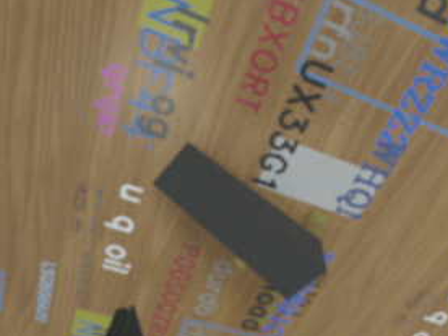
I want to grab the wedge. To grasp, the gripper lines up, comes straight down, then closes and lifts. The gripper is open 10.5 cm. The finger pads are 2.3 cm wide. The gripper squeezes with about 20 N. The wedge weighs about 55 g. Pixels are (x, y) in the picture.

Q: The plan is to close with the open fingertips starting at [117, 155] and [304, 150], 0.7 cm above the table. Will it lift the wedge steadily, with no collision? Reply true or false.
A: false
